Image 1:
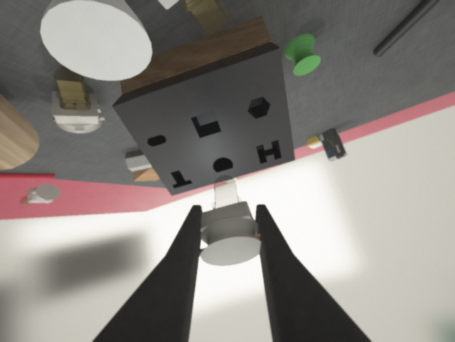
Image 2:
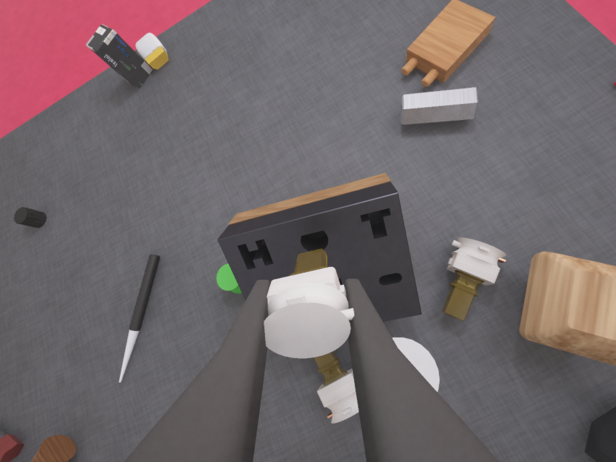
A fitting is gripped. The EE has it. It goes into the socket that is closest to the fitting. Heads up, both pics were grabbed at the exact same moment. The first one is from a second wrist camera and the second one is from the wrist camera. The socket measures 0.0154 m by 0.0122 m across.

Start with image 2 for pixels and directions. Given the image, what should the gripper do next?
It's lined up and straight, so slide it straight in.

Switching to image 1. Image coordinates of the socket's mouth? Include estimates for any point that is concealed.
[223, 165]

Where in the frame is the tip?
[224, 183]

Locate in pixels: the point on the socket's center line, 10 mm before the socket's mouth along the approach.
[223, 174]

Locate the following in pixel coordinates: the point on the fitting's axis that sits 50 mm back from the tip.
[231, 250]

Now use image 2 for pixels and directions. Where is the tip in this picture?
[312, 258]

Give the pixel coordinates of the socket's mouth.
[314, 240]

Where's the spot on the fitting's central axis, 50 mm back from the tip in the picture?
[304, 329]

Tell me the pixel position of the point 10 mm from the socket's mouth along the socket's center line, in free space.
[313, 248]

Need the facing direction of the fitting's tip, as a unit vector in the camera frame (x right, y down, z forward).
[0.07, -0.40, 0.91]

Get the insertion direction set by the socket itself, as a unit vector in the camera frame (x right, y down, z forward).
[0.07, -0.40, 0.91]

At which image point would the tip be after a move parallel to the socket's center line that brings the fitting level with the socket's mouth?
[314, 240]

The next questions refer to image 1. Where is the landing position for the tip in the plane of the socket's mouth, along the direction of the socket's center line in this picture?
[223, 165]
